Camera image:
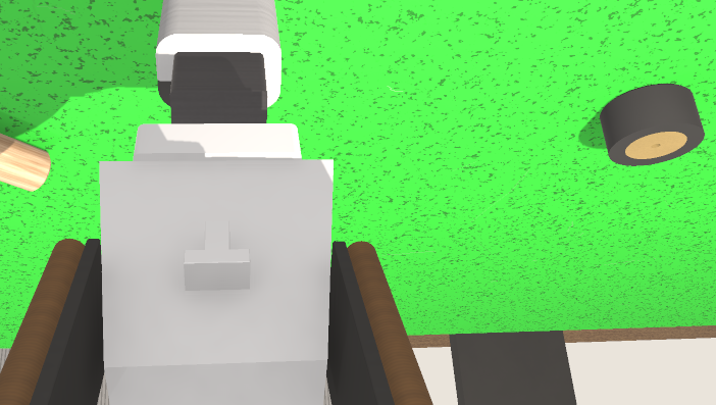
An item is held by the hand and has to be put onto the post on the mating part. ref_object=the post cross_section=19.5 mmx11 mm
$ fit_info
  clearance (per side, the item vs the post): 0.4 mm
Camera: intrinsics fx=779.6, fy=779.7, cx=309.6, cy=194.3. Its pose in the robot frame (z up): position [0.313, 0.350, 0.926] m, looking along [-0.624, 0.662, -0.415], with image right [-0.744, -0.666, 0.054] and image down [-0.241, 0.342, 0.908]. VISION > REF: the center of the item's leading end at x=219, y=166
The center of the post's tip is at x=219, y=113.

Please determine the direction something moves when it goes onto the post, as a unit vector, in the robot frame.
[-0.28, 0.37, -0.88]
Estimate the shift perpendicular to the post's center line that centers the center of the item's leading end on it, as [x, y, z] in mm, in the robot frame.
[-3.9, 5.5, 3.6]
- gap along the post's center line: 29 mm
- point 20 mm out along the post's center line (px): x=219, y=171
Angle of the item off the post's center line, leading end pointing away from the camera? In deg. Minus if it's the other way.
0
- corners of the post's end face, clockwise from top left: x=169, y=90, x=267, y=90, x=266, y=136, x=172, y=136
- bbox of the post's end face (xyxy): [169, 90, 267, 136]
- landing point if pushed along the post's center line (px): x=219, y=80
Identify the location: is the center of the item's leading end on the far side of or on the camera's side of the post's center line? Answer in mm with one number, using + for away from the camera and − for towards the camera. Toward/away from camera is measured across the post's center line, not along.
-8
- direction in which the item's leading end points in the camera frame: [-0.09, -0.61, 0.79]
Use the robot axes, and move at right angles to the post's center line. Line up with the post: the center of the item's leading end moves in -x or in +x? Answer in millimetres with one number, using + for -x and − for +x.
4
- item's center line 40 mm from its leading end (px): x=218, y=347
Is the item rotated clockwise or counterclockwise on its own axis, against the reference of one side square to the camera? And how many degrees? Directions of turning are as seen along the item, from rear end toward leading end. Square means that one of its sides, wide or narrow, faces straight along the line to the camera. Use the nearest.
counterclockwise, 1°
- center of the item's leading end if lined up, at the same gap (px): x=218, y=202
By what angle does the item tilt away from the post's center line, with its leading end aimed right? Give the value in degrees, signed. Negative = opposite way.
0
